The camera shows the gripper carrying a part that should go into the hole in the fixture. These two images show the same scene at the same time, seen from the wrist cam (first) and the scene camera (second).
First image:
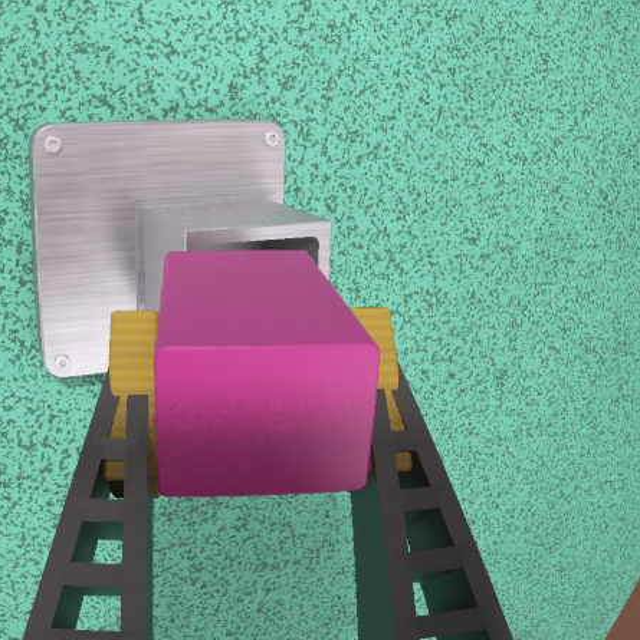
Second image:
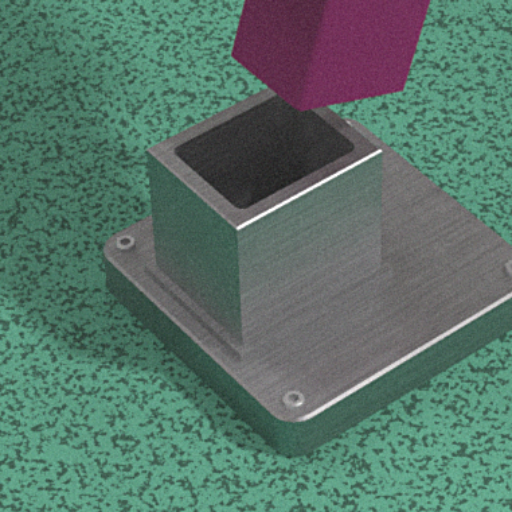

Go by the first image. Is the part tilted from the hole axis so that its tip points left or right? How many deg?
19° right
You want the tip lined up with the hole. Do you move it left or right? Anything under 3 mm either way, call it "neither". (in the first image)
right
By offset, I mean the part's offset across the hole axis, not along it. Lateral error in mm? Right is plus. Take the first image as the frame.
-13.2 mm
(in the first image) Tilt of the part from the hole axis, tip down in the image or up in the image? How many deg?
0°
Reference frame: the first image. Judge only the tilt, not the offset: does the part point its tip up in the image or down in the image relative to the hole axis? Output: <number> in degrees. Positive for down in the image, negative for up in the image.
0
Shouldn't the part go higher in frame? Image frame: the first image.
No
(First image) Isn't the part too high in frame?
Yes
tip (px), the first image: (236, 303)
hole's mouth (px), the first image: (260, 289)
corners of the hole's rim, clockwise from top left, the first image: (199, 244), (319, 235), (315, 329), (199, 345)
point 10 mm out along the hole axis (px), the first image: (278, 300)
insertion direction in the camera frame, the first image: [-0.33, -0.20, 0.92]
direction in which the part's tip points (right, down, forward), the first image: [-0.01, -0.21, 0.98]
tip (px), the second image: (317, 73)
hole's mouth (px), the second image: (264, 148)
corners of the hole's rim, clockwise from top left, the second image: (170, 149), (287, 89), (358, 147), (240, 211)
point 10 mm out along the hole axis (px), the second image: (263, 113)
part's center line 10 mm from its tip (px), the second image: (328, 32)
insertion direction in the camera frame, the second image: [-0.02, 0.67, 0.74]
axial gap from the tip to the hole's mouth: 15.8 mm
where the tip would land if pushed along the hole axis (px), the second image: (318, 129)
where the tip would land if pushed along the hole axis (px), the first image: (211, 285)
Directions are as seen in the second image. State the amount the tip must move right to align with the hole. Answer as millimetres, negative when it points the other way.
-11.9
